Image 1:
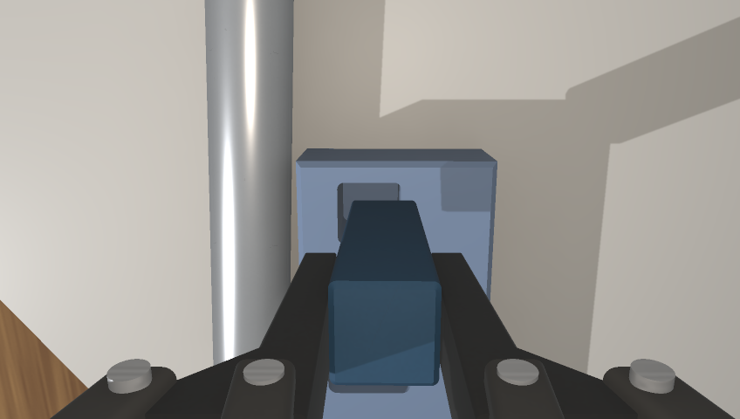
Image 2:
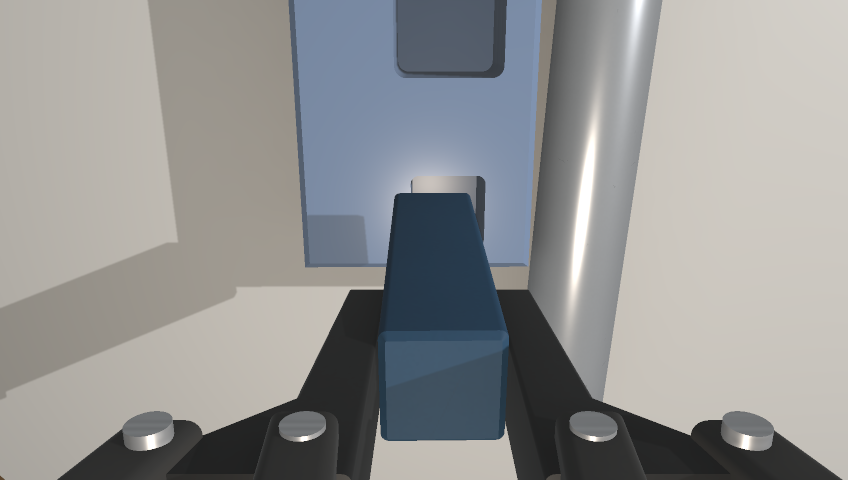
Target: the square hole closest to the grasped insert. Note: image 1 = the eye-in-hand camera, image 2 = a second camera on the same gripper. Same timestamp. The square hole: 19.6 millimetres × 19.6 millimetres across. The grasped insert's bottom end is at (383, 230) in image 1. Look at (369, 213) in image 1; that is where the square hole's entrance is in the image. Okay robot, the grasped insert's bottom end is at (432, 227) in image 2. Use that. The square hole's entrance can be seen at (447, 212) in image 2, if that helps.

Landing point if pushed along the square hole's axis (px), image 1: (383, 216)
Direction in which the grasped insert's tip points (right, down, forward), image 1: [0.02, -0.20, 0.98]
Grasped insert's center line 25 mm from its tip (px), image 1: (383, 256)
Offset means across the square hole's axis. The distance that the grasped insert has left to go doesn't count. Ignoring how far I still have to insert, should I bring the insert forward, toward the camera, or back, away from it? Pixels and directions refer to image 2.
I should bring it back.
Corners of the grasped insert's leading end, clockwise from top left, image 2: (398, 196), (465, 195), (464, 258), (399, 258)
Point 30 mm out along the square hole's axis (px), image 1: (367, 243)
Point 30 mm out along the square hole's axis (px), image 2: (452, 248)
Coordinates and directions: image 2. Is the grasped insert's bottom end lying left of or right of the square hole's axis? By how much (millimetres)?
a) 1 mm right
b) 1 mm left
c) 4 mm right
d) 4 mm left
d
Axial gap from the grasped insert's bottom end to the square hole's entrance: 16 mm
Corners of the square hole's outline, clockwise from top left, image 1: (336, 182), (401, 182), (400, 244), (337, 244)
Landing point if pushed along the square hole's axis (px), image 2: (431, 209)
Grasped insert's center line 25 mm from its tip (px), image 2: (434, 268)
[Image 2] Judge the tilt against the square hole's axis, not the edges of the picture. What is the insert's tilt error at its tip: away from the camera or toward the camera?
The tip is off by 2° toward the camera.
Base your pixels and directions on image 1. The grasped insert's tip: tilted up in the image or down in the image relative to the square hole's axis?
Down
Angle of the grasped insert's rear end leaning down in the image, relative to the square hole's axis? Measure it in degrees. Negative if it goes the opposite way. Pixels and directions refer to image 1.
-2
